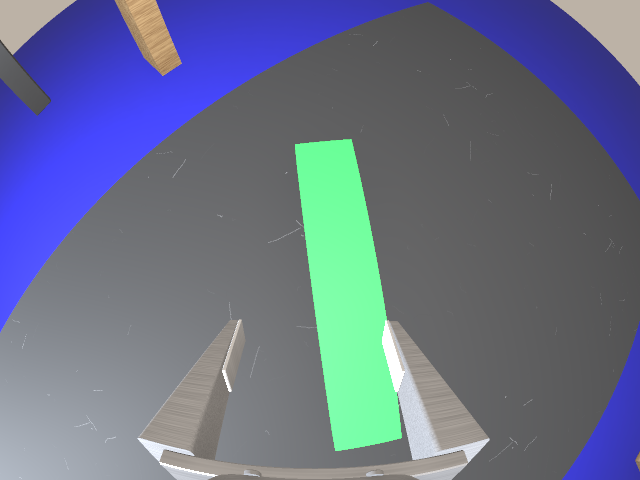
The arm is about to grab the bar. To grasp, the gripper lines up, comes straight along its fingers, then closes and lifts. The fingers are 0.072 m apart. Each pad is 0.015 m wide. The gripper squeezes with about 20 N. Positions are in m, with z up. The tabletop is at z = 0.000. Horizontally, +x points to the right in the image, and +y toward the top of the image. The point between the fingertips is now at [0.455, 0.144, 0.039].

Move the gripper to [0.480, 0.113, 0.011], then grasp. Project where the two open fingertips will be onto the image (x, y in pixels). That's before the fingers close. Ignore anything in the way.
[294, 380] and [411, 376]

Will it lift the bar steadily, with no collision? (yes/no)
yes
